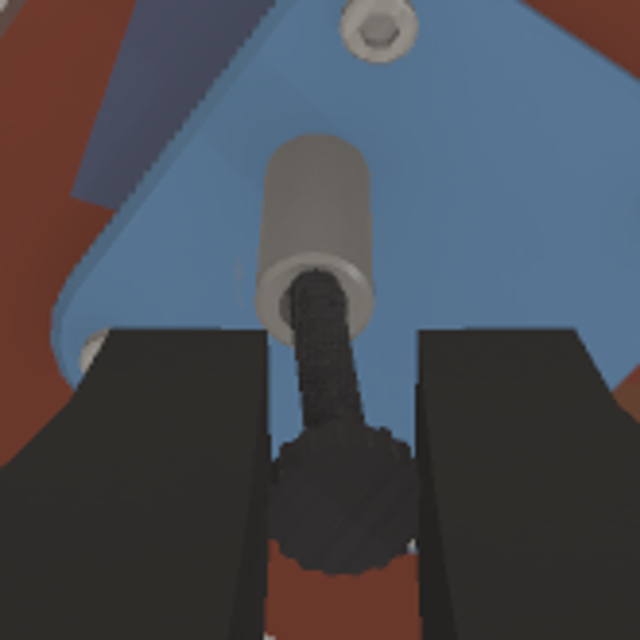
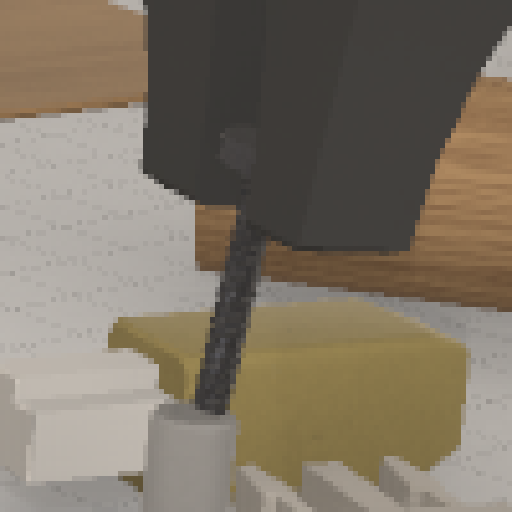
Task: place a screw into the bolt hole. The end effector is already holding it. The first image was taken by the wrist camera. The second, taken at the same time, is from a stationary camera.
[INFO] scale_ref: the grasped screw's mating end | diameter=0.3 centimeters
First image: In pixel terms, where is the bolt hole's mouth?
(314, 307)
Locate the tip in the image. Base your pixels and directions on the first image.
(315, 291)
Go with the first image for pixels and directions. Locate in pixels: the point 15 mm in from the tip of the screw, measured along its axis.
(336, 439)
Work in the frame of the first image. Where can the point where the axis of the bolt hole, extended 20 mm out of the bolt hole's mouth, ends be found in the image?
(307, 550)
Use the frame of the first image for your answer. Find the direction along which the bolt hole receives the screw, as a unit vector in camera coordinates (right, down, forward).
[0.00, -0.38, 0.93]
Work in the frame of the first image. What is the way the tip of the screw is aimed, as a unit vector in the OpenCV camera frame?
[-0.08, -0.29, 0.95]
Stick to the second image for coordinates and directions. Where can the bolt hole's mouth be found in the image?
(194, 412)
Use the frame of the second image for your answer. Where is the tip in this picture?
(209, 407)
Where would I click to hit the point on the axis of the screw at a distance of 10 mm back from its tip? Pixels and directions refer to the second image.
(239, 281)
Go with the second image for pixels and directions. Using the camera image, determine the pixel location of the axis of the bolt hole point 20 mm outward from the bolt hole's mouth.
(221, 153)
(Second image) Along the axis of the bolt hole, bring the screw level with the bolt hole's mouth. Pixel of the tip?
(209, 411)
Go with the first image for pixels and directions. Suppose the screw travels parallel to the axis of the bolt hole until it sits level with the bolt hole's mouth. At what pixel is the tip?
(315, 287)
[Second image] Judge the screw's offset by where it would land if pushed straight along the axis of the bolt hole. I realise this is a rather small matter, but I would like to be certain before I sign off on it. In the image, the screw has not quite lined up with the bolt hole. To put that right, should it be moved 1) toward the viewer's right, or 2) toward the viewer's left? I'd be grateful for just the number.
2
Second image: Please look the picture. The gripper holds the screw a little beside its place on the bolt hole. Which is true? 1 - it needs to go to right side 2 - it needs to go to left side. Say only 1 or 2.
2
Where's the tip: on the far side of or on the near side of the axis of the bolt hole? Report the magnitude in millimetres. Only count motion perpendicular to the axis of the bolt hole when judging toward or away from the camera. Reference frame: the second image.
far side, 0.7 mm
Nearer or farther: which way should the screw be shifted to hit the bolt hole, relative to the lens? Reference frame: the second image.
Nearer
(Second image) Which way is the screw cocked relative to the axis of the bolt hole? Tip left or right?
left
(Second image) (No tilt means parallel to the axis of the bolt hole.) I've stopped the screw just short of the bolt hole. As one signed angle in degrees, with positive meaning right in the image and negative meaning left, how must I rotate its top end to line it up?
-7°
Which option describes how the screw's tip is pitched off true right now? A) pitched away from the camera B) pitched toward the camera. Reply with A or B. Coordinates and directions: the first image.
A
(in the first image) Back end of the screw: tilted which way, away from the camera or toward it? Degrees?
Toward the camera, 6°
